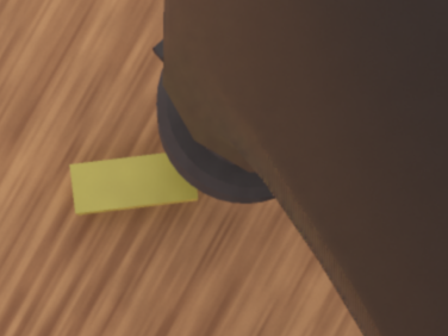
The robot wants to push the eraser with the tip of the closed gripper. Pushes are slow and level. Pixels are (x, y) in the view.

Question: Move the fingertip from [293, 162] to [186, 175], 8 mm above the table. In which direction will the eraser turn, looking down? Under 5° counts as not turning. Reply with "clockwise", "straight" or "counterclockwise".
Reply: straight
